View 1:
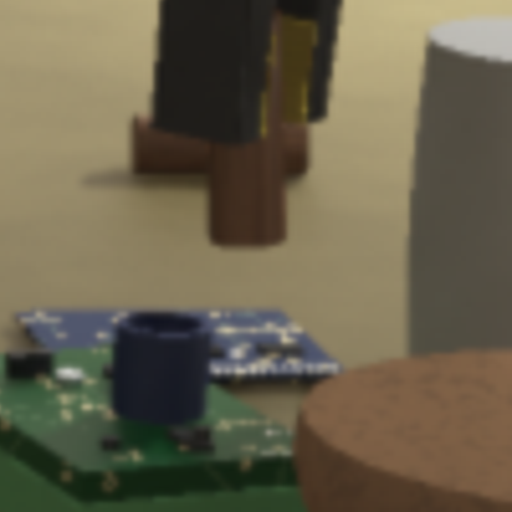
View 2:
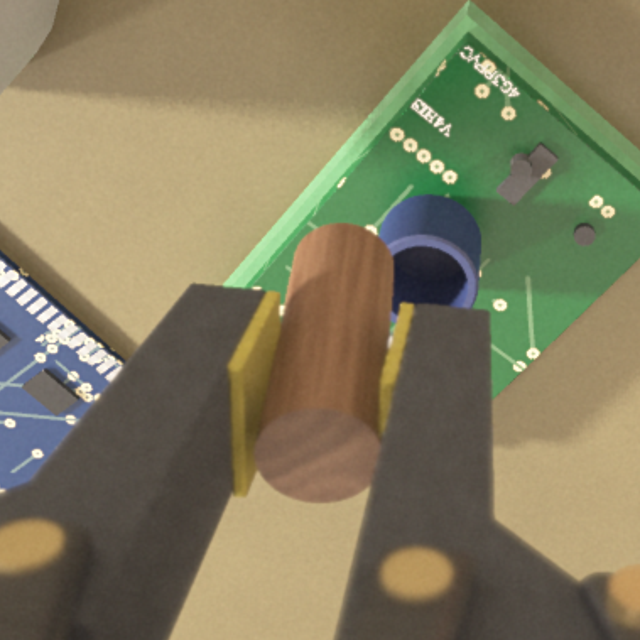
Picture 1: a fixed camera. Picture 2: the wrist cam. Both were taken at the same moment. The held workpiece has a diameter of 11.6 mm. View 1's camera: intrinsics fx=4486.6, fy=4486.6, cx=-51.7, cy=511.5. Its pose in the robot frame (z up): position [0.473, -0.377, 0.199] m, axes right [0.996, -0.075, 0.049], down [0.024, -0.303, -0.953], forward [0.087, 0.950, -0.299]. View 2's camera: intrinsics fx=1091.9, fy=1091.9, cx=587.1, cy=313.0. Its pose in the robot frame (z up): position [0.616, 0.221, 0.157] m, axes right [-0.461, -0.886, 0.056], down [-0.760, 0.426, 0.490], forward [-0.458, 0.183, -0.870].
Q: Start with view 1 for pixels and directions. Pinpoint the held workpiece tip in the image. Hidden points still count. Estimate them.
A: [247, 238]
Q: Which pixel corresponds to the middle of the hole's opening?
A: [164, 322]
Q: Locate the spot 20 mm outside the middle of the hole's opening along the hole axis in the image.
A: [172, 191]
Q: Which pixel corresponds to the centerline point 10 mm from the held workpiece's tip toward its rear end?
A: [245, 173]
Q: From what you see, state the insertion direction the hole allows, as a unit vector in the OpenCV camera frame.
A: [-0.05, 0.95, 0.30]
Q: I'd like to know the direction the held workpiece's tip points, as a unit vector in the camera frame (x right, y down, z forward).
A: [0.05, 0.95, 0.32]
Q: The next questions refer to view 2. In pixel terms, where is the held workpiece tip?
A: [344, 265]
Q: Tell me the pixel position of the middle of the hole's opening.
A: [423, 285]
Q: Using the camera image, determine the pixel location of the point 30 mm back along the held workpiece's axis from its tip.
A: [323, 428]
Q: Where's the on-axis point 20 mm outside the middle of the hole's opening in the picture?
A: [410, 365]
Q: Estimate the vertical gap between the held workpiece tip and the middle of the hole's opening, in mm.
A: 12.6 mm
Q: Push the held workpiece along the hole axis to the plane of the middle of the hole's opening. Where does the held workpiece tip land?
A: [357, 221]
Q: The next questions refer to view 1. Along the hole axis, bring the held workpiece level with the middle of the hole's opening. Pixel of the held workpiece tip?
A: [241, 320]
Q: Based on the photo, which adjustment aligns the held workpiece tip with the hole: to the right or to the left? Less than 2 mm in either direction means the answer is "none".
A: Left
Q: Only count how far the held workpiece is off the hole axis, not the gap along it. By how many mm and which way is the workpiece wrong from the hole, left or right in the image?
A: 11.6 mm right
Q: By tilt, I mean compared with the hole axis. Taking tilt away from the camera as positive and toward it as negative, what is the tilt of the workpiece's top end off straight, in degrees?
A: -2°
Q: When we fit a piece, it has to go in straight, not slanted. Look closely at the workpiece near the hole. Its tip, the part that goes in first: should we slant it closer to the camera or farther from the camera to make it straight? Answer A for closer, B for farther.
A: A
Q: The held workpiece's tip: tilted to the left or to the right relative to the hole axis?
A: Right
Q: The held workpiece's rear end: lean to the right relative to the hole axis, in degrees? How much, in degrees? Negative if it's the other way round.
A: -5
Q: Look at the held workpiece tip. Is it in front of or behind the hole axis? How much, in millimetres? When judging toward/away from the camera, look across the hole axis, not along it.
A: Behind, 4.2 mm
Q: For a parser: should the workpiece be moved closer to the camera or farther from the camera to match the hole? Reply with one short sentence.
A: It should be moved closer to the camera.
